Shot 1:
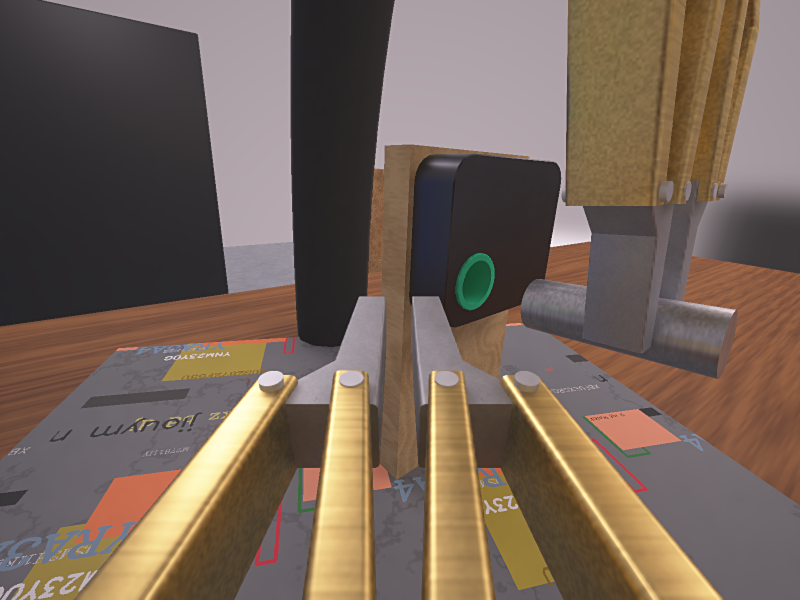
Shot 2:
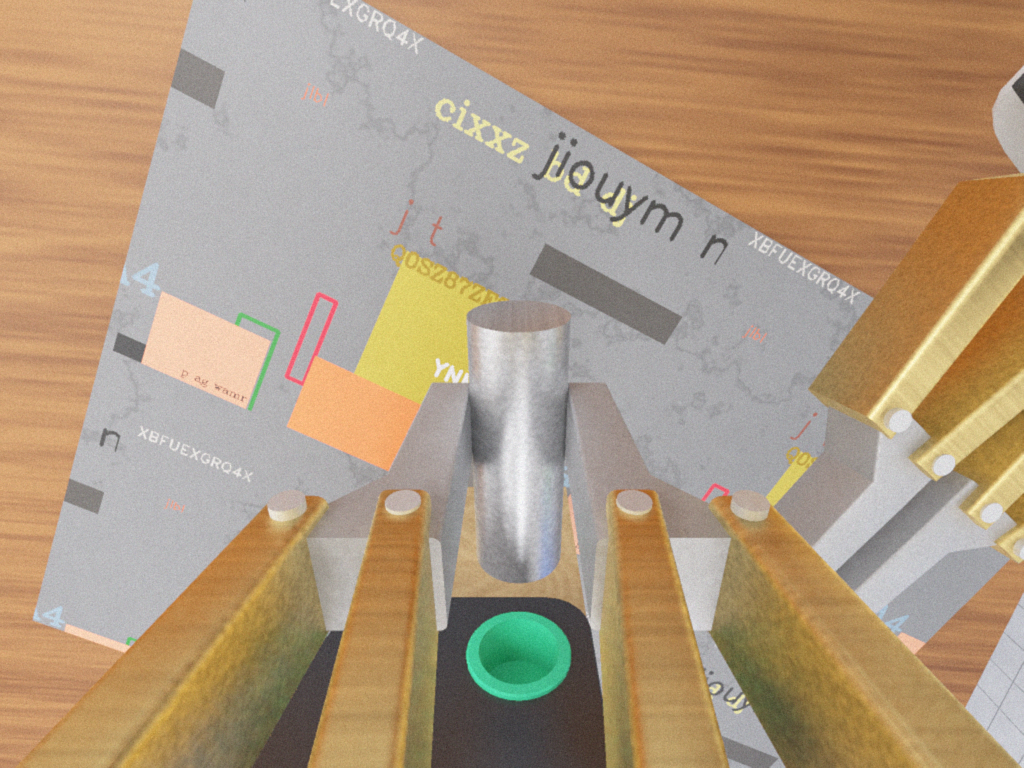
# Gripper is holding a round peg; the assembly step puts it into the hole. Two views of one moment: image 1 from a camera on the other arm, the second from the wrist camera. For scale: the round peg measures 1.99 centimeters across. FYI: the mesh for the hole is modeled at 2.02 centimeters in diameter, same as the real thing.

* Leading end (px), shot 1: (534, 303)
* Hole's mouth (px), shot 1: (477, 282)
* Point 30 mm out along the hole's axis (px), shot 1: (538, 300)
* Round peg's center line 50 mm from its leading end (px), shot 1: (691, 337)
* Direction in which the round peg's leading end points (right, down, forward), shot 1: [-0.65, -0.18, 0.74]
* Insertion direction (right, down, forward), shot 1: [-0.65, -0.27, 0.71]
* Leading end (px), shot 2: (518, 551)
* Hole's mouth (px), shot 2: (518, 649)
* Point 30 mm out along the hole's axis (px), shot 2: (518, 550)
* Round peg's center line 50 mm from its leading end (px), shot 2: (518, 354)
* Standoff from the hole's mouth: 0.028 m
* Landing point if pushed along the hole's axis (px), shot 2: (518, 644)
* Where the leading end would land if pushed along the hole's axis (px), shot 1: (477, 285)

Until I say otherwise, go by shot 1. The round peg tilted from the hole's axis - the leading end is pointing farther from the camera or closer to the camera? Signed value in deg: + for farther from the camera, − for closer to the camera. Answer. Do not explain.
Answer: 2

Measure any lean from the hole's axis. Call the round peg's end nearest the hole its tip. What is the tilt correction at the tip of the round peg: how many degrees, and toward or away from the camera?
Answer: 2° toward the camera

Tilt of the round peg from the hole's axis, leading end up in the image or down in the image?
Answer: Down

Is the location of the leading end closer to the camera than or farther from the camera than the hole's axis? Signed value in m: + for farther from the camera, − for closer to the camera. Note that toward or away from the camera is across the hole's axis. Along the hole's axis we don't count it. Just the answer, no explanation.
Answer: 0.001

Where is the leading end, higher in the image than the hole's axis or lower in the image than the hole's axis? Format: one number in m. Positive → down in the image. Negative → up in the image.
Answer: 0.001
